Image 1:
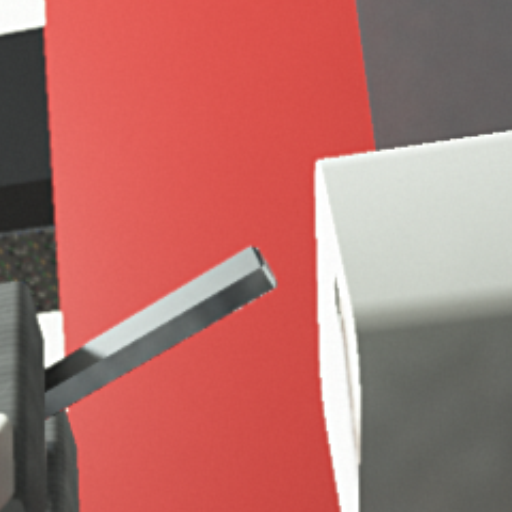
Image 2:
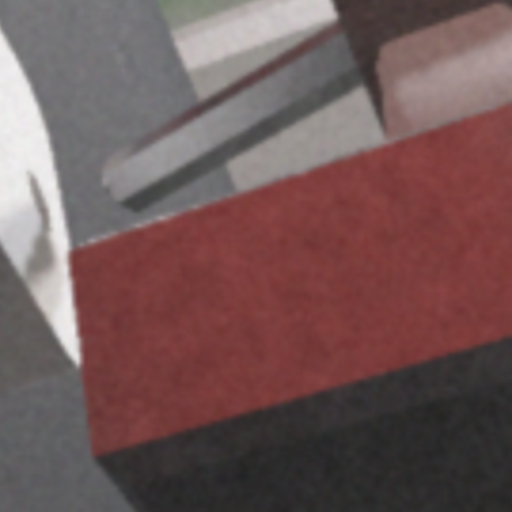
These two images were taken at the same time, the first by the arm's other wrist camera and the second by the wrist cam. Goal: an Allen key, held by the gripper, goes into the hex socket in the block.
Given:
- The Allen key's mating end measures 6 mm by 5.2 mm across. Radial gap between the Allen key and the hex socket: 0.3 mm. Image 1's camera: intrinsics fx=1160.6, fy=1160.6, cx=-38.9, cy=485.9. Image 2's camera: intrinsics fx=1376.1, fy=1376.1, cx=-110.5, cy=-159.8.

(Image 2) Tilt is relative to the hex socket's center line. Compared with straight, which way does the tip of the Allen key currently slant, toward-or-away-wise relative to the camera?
Away from the camera

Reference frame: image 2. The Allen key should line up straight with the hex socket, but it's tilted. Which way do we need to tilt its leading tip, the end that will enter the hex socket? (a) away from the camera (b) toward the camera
b

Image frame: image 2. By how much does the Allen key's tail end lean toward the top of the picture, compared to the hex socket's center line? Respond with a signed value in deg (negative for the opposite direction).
+9

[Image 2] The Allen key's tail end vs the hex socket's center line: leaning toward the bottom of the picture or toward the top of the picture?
Up

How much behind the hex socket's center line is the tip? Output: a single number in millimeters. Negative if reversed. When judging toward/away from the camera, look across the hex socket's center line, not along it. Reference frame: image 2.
+4.9

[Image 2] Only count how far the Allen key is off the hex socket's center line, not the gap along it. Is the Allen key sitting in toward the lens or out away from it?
out

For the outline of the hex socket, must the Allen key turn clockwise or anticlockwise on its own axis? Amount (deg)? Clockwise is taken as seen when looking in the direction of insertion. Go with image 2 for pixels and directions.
Anticlockwise, 20°

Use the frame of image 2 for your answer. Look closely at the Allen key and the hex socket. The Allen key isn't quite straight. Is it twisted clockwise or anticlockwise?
clockwise
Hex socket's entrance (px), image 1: (337, 302)
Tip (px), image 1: (267, 265)
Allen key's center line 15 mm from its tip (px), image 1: (147, 335)
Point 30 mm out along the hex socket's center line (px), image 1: (64, 337)
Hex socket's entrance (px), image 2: (39, 199)
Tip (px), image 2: (119, 187)
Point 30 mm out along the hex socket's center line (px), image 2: (340, 93)
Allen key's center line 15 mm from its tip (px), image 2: (239, 117)
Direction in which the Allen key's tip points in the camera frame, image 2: [-0.67, 0.56, 0.49]
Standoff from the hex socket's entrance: 7.0 mm
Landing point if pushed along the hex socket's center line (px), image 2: (53, 210)
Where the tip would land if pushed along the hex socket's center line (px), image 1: (334, 256)
